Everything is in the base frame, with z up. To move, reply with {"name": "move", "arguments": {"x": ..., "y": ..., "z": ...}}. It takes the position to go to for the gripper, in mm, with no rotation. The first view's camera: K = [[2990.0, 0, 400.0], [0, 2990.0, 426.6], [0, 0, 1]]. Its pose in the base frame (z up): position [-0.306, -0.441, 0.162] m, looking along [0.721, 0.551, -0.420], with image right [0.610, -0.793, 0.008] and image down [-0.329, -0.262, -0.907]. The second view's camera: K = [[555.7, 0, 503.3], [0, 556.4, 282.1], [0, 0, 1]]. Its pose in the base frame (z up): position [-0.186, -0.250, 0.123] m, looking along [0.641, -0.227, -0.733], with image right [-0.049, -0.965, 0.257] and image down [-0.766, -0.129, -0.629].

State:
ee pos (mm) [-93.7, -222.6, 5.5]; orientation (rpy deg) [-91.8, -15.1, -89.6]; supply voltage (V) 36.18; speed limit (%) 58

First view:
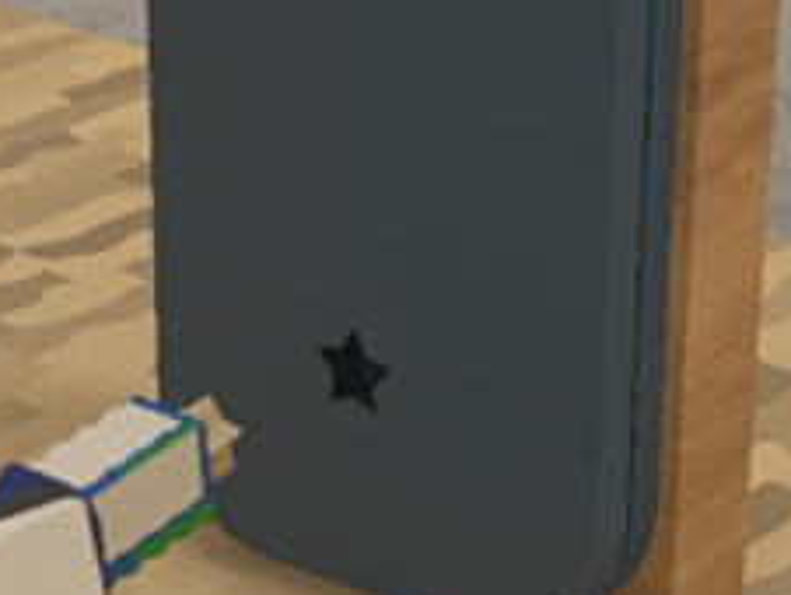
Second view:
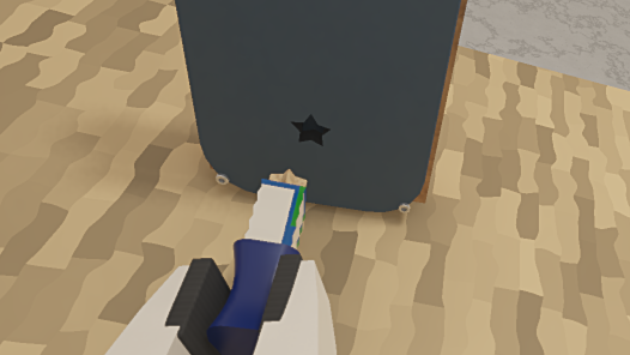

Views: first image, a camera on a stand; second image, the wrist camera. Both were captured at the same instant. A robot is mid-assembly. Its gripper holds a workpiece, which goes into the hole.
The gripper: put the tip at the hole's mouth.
{"name": "move", "arguments": {"x": -68.5, "y": -224.4, "z": 5.0}}

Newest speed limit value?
58%

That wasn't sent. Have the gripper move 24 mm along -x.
{"name": "move", "arguments": {"x": -117.7, "y": -222.6, "z": 5.5}}
